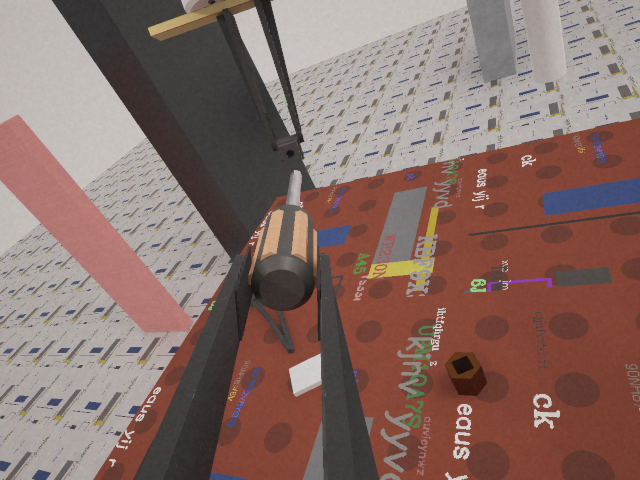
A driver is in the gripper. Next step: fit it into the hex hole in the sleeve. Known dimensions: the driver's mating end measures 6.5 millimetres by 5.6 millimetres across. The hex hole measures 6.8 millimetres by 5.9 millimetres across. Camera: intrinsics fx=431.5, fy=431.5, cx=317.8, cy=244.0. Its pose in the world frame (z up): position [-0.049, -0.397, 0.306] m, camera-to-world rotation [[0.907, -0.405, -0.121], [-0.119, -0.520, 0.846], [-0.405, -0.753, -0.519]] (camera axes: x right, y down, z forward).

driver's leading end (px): x=296, y=175
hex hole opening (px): x=290, y=154
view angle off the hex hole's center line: 12 degrees

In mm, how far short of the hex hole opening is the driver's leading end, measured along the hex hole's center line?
Can't tell exactly when looking along the axis: roughly 47 to 80 mm. A look from the side would help.
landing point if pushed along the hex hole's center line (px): x=294, y=149
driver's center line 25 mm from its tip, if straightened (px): x=297, y=187

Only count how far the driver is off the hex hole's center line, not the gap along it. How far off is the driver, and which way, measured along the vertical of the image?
3 mm toward the top

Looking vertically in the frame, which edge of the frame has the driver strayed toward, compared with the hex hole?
The top edge

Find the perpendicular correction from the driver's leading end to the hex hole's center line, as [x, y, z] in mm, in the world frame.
[-4.3, -0.2, -1.5]

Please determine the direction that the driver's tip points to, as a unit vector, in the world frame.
[0.05, 0.99, -0.15]

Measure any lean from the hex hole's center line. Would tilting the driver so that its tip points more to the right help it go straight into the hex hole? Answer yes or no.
no

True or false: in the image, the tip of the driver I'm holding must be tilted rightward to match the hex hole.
False

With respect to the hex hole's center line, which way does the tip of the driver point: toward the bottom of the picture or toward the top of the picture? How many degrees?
up, 1 degree

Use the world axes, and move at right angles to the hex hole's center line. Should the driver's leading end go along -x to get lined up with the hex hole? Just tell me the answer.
yes
